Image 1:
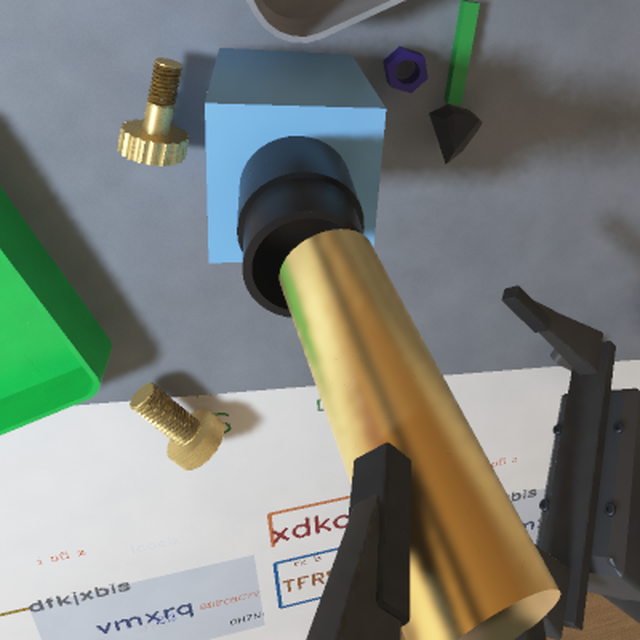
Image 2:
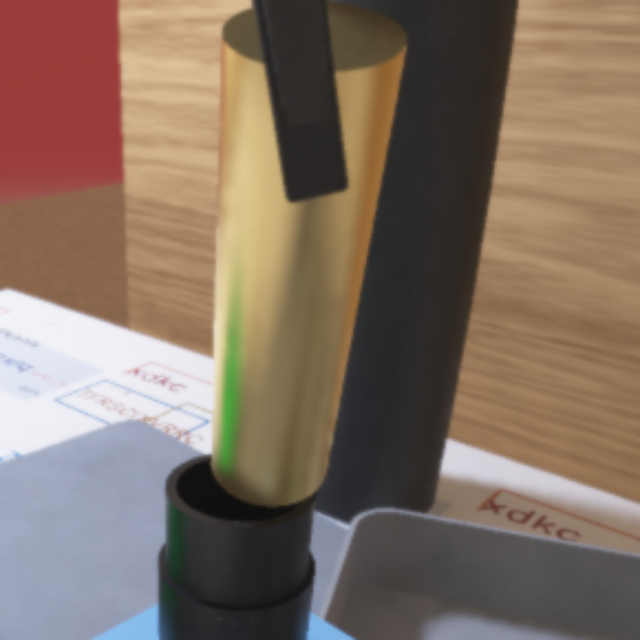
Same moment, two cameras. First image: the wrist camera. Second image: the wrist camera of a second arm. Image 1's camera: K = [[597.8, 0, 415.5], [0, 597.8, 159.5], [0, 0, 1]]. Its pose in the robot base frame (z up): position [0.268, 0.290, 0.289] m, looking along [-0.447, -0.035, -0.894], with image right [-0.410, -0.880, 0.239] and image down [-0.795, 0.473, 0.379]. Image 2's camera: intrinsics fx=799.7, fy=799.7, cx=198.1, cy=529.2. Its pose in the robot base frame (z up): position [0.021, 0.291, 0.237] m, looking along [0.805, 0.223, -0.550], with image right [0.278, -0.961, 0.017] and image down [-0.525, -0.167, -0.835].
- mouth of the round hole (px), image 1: [307, 266]
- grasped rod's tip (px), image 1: [327, 266]
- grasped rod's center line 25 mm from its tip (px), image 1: [359, 337]
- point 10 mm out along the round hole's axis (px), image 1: [310, 286]
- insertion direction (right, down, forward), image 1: [-0.24, -0.38, 0.89]
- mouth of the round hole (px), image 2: [240, 486]
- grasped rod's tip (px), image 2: [268, 462]
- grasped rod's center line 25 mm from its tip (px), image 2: [277, 378]
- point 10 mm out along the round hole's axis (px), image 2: [242, 448]
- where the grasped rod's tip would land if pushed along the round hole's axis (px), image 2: [266, 488]
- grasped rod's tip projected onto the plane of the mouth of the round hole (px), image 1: [325, 253]
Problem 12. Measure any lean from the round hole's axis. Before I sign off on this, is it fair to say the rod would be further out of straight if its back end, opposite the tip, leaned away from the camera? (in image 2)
No
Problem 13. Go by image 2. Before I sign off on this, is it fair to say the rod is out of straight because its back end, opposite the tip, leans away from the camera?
No
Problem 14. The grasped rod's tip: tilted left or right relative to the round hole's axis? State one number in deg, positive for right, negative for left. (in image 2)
-1
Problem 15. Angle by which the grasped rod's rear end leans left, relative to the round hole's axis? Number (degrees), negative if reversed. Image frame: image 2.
-1
